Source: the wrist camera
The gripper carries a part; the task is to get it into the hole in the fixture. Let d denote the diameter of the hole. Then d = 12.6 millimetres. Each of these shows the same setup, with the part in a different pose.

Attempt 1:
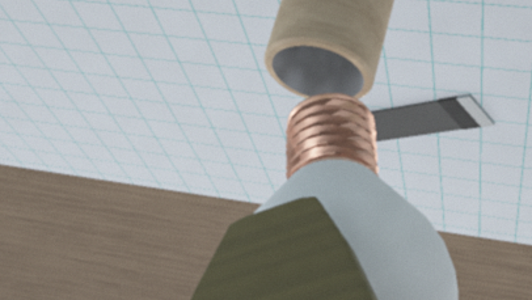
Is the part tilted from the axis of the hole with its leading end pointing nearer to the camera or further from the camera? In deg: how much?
17° further
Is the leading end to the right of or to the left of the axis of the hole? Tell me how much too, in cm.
0.33 cm right
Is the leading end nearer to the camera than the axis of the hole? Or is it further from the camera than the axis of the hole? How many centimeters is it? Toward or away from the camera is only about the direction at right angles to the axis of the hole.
0.29 cm further
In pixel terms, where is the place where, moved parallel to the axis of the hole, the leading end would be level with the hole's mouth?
[338, 91]

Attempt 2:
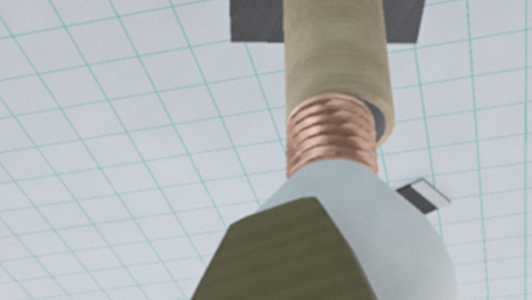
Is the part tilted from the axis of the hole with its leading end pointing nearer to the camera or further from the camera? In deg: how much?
4° further
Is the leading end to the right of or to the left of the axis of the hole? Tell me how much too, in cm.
0.14 cm left
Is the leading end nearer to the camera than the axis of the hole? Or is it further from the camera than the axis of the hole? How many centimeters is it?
0.29 cm nearer
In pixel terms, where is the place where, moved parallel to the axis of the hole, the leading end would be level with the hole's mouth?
[329, 114]

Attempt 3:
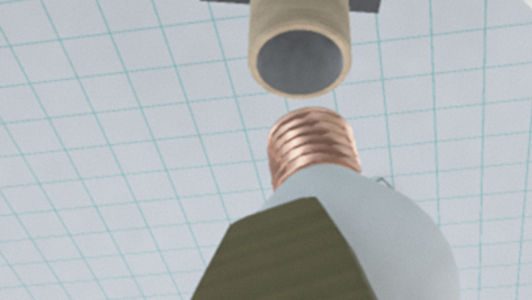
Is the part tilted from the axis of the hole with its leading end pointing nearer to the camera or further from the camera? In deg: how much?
6° further
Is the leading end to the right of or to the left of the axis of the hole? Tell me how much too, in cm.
0.11 cm right
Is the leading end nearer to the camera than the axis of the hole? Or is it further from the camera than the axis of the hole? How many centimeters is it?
0.20 cm further
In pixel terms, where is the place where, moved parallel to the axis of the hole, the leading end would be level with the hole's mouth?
[307, 73]

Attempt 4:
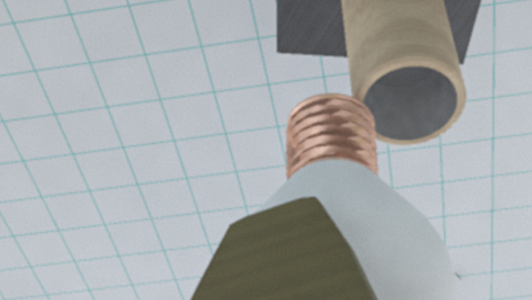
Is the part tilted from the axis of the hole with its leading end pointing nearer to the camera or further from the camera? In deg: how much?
6° nearer
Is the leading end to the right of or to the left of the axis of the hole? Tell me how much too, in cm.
1.08 cm left
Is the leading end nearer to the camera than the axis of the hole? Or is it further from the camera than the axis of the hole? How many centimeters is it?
0.05 cm further
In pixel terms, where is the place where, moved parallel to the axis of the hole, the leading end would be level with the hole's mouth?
[329, 118]

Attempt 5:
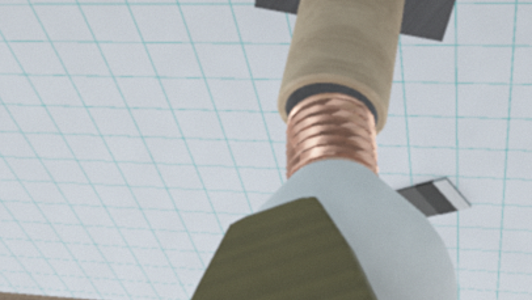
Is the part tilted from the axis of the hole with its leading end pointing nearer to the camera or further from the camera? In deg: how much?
6° further
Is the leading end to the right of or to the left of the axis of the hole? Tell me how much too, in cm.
0.01 cm right
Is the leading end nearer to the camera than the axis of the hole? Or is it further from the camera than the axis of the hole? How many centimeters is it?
0.03 cm further
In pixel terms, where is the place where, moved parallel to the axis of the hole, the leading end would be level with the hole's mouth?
[331, 115]

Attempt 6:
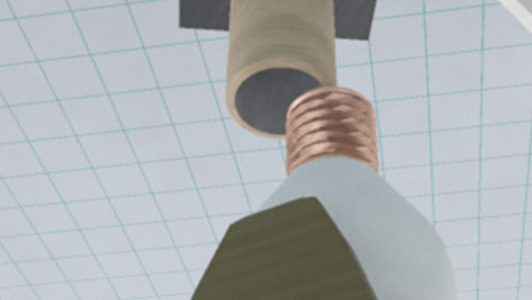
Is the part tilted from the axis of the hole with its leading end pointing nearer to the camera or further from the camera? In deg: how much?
3° nearer
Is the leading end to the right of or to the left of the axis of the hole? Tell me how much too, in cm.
0.65 cm right
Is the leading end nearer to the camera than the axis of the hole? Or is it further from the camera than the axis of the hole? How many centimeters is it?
0.08 cm further
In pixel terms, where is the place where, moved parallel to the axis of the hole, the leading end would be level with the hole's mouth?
[330, 105]

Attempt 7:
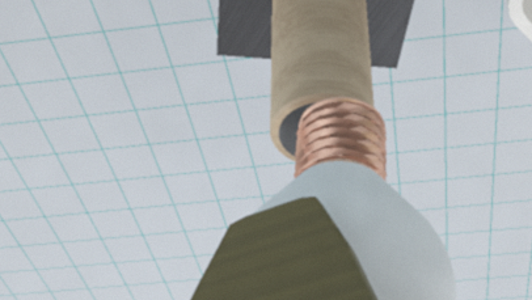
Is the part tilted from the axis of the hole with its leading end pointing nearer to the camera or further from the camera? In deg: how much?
2° further
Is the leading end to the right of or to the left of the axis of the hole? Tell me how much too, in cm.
0.26 cm right
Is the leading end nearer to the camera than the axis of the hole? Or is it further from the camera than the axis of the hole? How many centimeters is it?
0.47 cm nearer
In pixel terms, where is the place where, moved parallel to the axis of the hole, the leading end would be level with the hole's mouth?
[340, 109]

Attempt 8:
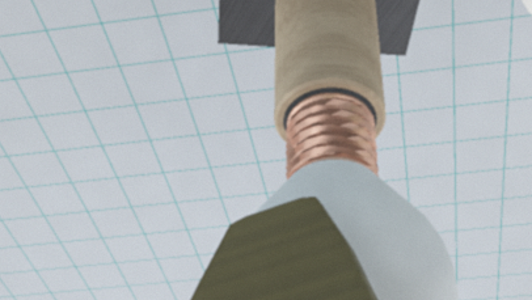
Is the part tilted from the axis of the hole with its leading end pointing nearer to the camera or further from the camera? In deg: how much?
0°
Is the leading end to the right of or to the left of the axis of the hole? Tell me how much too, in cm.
0.00 cm
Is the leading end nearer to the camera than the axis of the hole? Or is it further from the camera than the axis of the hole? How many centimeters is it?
0.00 cm
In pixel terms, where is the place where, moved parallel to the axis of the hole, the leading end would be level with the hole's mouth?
[330, 121]
